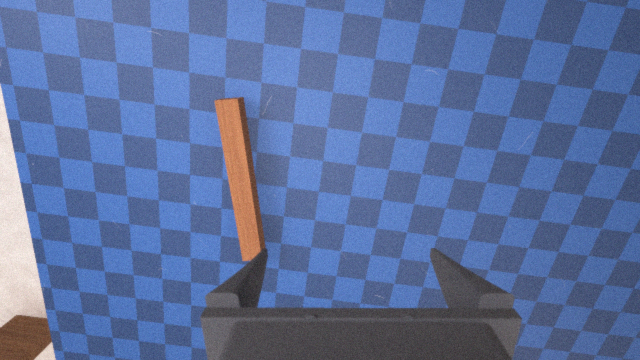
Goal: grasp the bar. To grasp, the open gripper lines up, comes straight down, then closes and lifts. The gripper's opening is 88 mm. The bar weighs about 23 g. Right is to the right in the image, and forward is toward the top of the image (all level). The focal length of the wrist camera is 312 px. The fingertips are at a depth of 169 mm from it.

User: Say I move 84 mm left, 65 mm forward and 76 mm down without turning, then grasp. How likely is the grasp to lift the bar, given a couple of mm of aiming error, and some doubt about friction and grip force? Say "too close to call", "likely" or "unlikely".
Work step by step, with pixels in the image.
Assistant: Open fingertips: (165, 113) and (288, 112)
Their height above the table: 21 mm
Way in: clear.
Between the pads: nothing. They close 4 mm short of it.
Answer: unlikely

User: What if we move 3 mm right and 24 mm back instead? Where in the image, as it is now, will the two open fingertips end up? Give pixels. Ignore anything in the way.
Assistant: (274, 288) and (430, 289)

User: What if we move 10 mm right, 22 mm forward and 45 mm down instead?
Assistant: (293, 186) and (428, 185)
